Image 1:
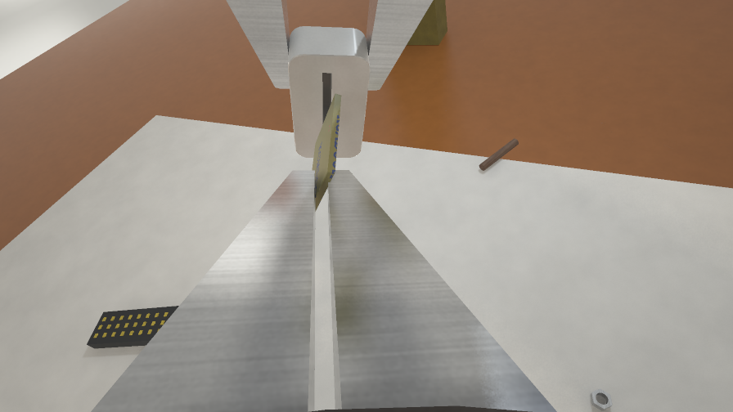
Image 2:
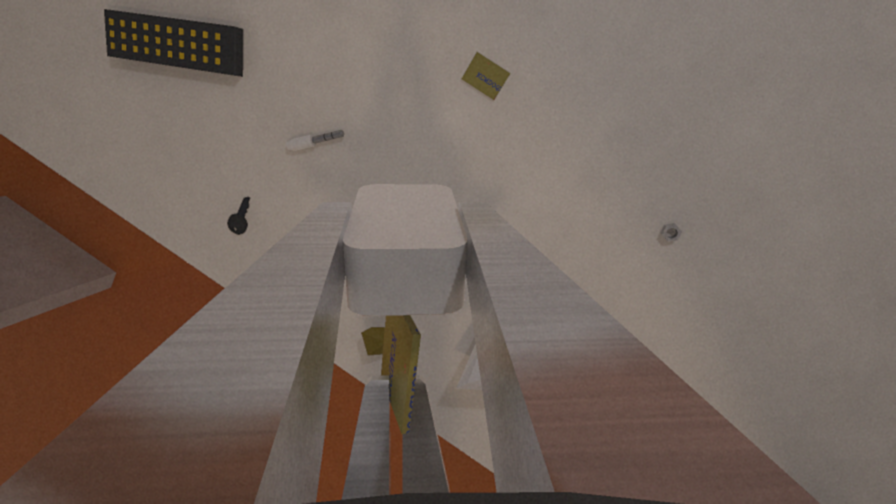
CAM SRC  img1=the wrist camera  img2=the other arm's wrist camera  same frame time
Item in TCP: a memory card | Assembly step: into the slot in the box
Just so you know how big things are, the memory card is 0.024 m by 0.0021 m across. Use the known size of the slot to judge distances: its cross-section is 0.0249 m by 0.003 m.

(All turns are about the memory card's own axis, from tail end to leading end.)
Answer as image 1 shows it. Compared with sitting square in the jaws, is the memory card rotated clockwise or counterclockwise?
clockwise
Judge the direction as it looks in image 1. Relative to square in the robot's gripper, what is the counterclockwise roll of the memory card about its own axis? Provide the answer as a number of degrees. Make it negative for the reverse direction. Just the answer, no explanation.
-16
